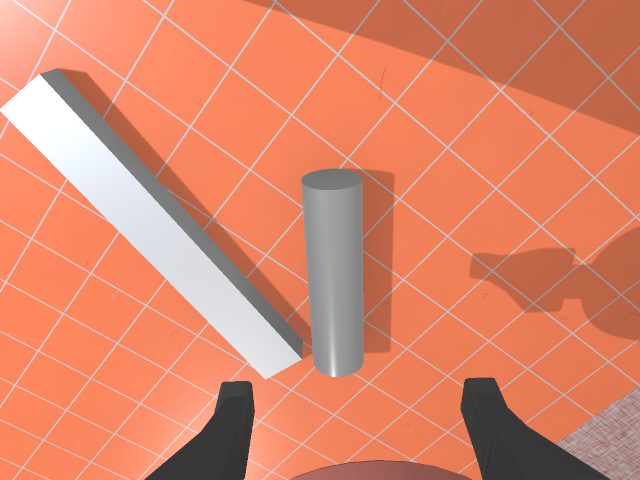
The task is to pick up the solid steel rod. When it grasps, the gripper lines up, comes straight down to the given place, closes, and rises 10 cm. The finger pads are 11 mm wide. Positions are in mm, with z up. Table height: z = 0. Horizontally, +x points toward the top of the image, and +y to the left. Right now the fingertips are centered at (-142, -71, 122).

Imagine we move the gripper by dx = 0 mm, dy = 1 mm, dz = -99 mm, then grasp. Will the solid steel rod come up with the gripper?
No.

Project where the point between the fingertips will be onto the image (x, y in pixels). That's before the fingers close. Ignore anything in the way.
(342, 244)

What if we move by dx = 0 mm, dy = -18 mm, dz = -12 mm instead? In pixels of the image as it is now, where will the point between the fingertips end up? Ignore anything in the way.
(409, 367)

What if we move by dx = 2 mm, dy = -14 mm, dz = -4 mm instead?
(401, 382)

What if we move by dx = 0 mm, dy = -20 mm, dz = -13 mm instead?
(416, 367)

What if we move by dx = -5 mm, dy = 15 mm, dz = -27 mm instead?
(311, 351)

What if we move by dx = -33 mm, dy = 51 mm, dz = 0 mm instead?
(201, 469)

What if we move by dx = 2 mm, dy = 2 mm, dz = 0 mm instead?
(351, 389)

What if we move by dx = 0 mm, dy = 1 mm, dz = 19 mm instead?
(357, 446)

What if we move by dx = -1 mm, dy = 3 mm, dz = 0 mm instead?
(347, 398)
